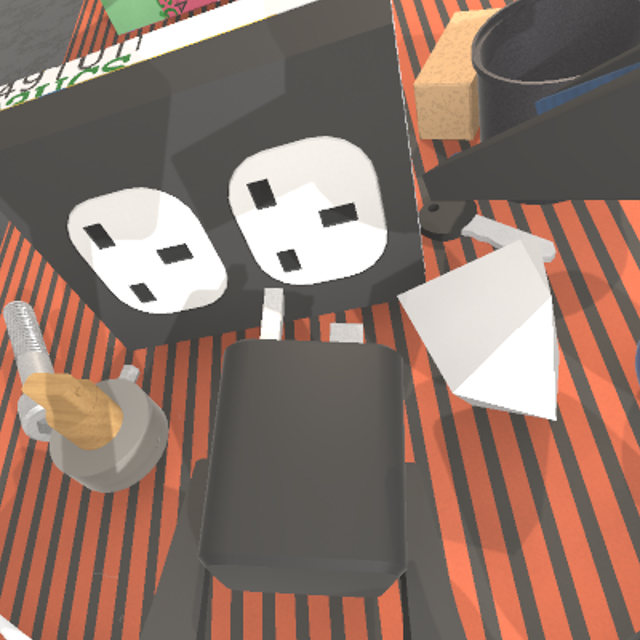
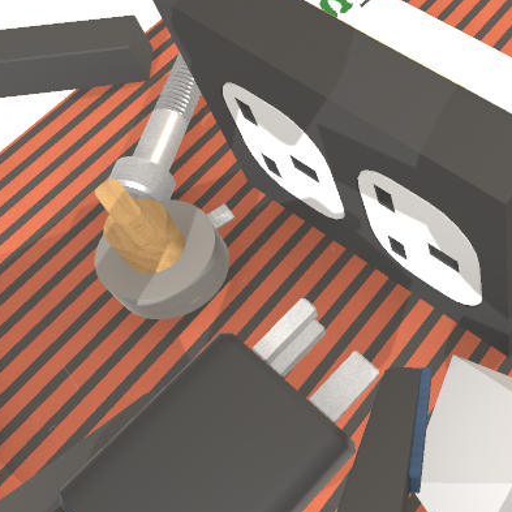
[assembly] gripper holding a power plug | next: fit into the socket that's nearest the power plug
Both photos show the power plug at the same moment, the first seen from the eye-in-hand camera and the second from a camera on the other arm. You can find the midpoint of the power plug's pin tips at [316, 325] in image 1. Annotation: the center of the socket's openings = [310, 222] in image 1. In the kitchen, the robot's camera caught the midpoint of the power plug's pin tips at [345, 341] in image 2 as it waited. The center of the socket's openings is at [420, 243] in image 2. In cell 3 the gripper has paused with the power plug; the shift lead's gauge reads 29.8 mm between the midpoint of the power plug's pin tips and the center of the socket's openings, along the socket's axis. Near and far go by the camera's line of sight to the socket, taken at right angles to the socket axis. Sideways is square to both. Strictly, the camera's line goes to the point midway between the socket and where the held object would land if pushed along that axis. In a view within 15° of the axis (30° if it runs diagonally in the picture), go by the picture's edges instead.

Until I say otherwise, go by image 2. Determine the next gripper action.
Swing the power plug's back end 6° toward the camera, pivoting on its tip. Turn it 16° counterclockwise, as seen from its back end. Shift the power plug 3 mm left and 6 mm toward the camera. Then push it straight in.
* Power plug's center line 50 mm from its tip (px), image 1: [305, 522]
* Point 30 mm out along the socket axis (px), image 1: [308, 308]
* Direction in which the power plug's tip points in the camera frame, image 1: [0.05, -0.92, 0.38]
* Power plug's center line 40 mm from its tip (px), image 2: [222, 470]
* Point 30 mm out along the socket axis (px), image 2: [338, 330]
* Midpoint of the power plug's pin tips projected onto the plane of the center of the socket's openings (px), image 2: [423, 256]
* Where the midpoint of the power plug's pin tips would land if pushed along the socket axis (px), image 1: [317, 241]
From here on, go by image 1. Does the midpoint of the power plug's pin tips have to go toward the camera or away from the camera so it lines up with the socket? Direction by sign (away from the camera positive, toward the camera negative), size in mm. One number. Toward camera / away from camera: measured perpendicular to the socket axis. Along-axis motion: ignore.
-6
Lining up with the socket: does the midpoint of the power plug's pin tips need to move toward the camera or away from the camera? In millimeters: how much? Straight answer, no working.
Toward, 6 mm
